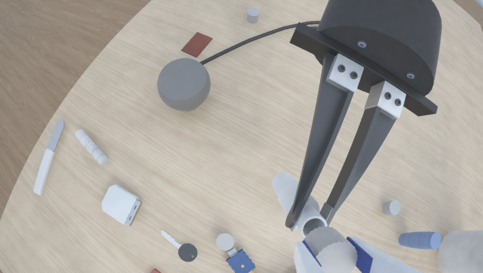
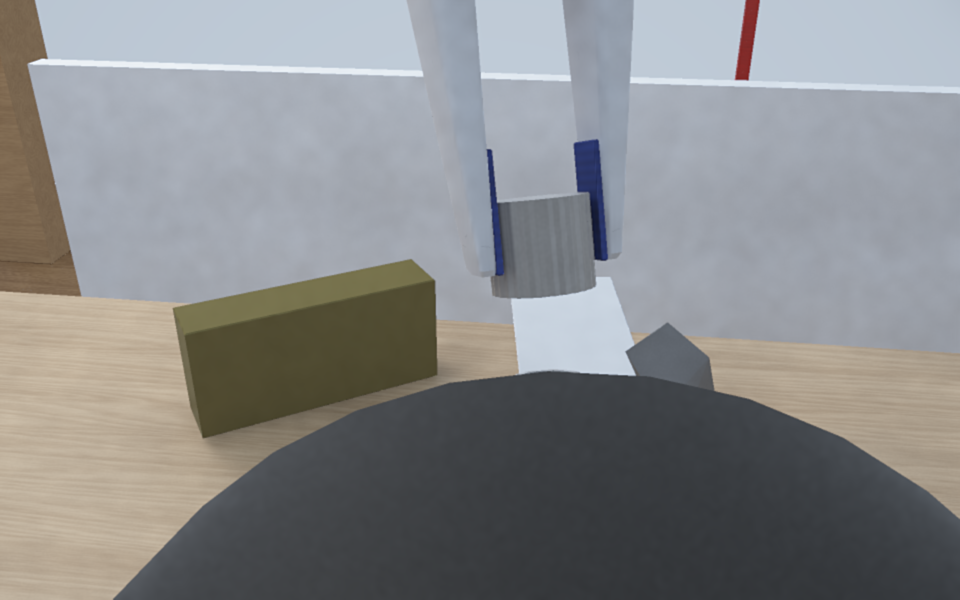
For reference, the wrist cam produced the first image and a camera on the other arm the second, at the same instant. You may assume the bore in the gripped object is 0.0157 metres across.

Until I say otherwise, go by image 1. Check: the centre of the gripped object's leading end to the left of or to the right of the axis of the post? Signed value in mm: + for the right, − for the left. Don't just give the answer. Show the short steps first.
Leading end at (321, 245), post at (314, 228)
Gap along the axis ≈ 16.3 mm
Pushed straight on, it lands at (312, 231)
Its miss has a component of 1.1 px to the left
Scale that way ≈ 1.87 px/mm
Offset = 1.1 / 1.87 = 0.6 mm
=> -0.6
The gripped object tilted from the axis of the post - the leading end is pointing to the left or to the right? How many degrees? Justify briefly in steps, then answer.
Leading end at (321, 245)
10 mm back along its center line: (329, 255)
If it were straight, that would be at (327, 255)
The difference has a component of 1.3 px to the right
At about 2.26 px/mm, that's 1.3 / 2.26 = 0.6 mm
Its tail end leans asin(0.6 / 10) = 3° that way, so its leading end points to the left
=> Left, 3 degrees
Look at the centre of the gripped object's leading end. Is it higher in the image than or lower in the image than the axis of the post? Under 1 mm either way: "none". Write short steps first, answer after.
Leading end at (321, 245), post at (314, 228)
Gap along the axis ≈ 16.3 mm
Pushed straight on, it lands at (312, 231)
Its miss has a component of 2.9 px toward the bottom of the picture
Scale that way ≈ 1.76 px/mm
Offset = 2.9 / 1.76 = 1.6 mm
=> Lower
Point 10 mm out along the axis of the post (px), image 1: (319, 236)
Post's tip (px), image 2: (548, 376)
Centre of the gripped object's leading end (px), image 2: (543, 289)
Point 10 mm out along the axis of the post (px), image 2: (546, 324)
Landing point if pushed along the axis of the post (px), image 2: (547, 374)
